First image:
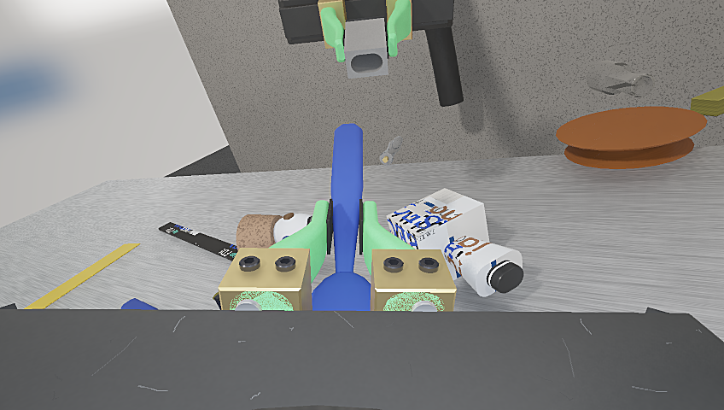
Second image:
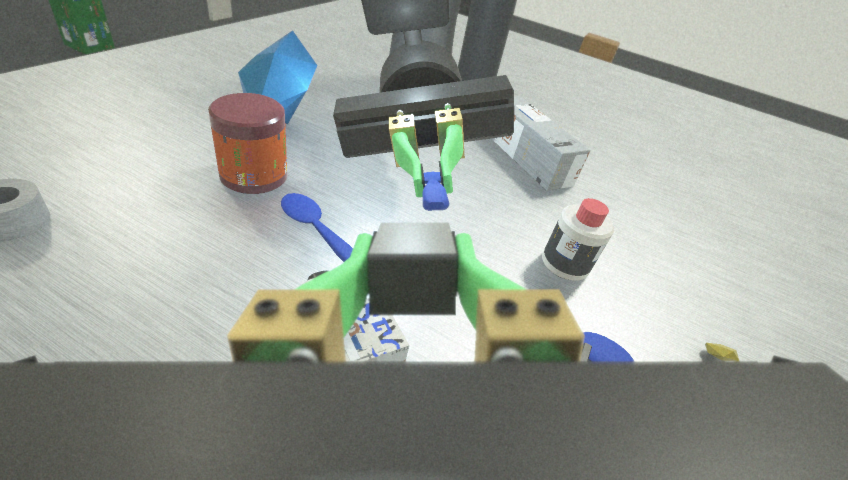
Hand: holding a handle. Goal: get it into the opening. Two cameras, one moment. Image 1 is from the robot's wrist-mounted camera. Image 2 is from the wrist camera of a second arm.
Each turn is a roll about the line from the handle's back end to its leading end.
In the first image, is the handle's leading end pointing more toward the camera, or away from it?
away

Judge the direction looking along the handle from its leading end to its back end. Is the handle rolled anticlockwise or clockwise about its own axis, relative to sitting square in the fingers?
clockwise

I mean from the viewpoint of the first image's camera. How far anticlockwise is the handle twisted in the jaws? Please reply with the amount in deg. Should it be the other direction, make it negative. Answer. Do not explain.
5

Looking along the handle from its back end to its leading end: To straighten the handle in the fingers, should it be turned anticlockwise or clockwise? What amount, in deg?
5° clockwise

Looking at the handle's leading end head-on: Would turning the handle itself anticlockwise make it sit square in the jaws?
yes

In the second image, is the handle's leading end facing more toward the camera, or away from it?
toward
